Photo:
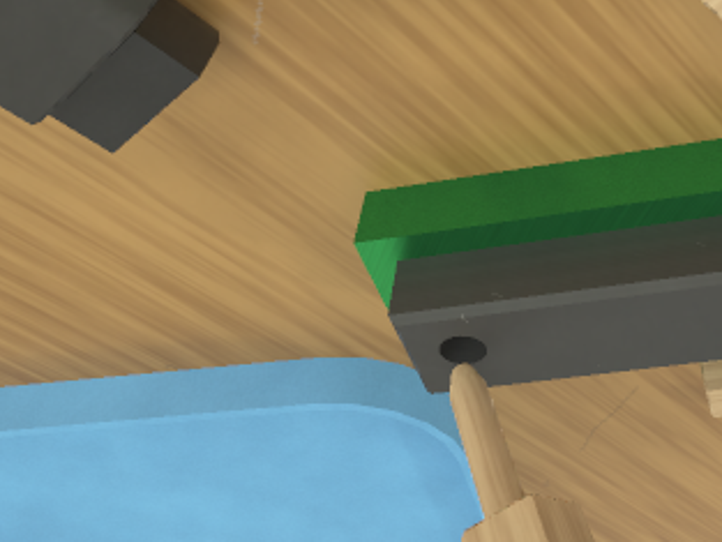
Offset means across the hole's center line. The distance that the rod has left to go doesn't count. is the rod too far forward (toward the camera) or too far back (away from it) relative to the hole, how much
too far back, 5 mm

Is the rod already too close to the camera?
No

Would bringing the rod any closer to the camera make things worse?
No

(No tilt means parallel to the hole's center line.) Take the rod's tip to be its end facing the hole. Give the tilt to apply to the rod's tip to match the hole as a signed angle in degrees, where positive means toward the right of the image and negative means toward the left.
+20°

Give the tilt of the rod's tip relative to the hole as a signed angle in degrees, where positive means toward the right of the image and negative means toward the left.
-20°

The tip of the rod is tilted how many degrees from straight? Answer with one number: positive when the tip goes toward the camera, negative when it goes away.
-8°

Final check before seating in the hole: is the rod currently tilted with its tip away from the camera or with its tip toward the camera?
It is tilted with its tip 8° away from the camera.

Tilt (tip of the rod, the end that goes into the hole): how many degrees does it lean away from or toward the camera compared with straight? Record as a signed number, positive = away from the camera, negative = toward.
8°
